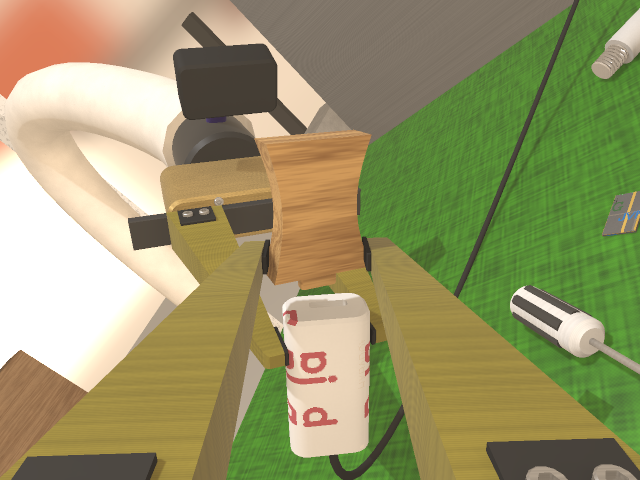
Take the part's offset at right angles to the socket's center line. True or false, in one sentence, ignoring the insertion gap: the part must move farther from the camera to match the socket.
True, it must move farther from the camera.
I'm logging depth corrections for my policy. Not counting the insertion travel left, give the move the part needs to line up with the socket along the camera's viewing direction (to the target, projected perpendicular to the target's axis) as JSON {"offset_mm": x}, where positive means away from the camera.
{"offset_mm": 4}
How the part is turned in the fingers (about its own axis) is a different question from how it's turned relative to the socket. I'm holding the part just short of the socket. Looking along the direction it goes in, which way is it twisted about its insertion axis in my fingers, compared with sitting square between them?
Counterclockwise
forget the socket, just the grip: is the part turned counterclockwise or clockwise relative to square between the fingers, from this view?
counterclockwise
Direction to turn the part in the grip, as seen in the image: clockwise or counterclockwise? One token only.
clockwise
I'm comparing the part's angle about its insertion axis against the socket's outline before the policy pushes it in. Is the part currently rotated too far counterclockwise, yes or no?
Yes.
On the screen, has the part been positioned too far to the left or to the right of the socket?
It has been positioned too far to the left.
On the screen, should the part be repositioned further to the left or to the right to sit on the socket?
It should be repositioned further to the right.
